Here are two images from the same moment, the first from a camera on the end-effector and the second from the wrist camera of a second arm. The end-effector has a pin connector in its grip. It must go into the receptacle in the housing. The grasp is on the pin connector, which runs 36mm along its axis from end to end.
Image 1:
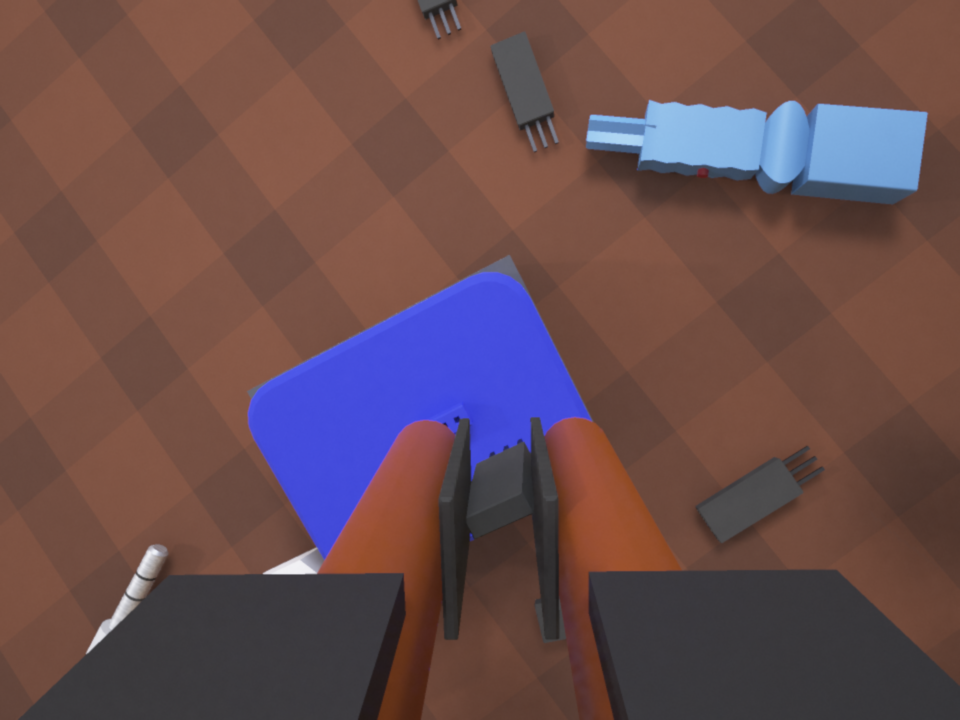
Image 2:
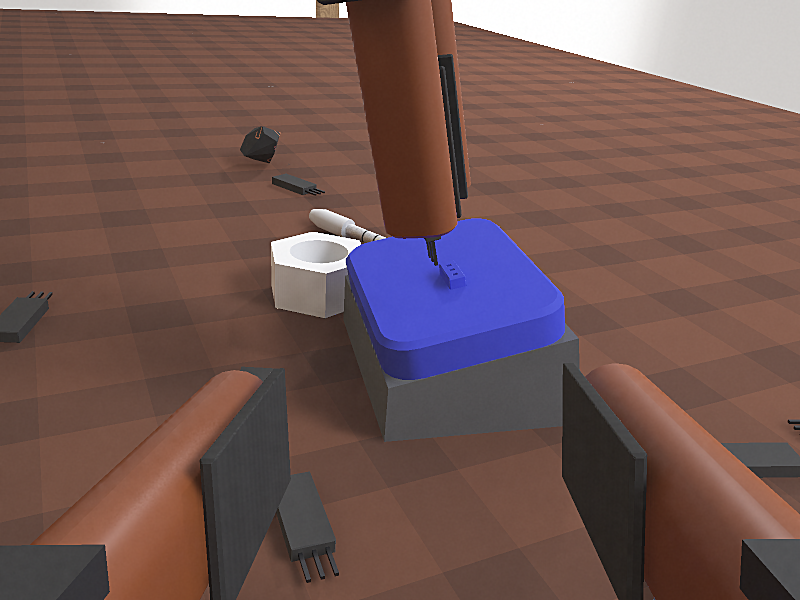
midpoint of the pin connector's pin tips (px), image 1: [506, 447]
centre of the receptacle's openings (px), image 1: [444, 426]
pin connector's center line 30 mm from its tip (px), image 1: [499, 501]
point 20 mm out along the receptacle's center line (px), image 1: [436, 451]
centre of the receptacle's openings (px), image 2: [451, 269]
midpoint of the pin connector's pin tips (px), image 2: [433, 261]
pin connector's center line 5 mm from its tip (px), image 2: [430, 246]
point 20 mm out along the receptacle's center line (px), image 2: [444, 214]
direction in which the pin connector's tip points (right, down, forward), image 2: [0.17, 0.88, 0.44]
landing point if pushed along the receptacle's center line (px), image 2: [437, 292]
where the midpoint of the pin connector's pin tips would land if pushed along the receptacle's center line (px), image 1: [506, 433]
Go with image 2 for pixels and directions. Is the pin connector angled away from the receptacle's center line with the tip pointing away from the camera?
no
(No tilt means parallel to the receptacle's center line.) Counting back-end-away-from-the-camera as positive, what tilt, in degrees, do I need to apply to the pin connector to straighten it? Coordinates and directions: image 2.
-3.1 degrees
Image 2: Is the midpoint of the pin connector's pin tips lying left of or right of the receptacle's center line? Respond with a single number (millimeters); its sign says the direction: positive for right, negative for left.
-5.5
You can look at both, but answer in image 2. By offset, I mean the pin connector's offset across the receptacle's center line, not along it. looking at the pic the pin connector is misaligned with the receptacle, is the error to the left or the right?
to the left
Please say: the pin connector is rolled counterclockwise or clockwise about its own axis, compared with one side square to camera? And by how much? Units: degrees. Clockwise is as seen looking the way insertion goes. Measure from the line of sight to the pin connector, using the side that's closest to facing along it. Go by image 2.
counterclockwise, 11.6 degrees
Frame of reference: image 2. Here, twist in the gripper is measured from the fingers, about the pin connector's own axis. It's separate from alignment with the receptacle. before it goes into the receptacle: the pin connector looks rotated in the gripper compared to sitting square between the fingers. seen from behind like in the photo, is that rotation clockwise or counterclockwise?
counterclockwise
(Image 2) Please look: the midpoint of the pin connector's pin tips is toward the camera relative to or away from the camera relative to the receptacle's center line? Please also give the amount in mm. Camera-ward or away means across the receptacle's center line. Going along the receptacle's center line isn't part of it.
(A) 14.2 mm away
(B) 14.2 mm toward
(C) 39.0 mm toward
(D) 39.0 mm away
B
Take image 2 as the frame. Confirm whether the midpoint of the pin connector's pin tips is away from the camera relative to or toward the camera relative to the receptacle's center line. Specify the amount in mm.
toward, 14.2 mm
